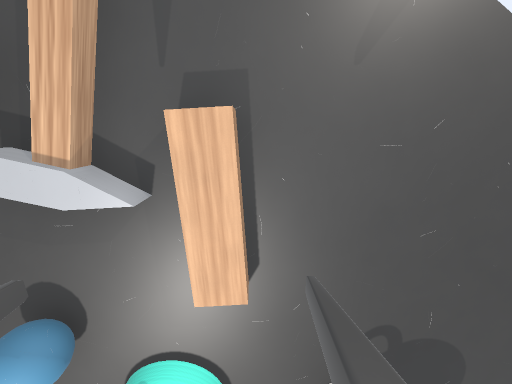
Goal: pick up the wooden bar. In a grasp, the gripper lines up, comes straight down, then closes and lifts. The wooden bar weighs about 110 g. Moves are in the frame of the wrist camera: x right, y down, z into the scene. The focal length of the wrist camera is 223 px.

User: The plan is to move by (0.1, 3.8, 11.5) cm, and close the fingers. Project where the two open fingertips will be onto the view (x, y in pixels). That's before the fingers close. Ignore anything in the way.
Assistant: (158, 275) and (278, 273)

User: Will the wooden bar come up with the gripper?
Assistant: Yes.

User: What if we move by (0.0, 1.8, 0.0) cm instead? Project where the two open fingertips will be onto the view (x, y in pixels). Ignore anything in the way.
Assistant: (25, 334) and (305, 329)
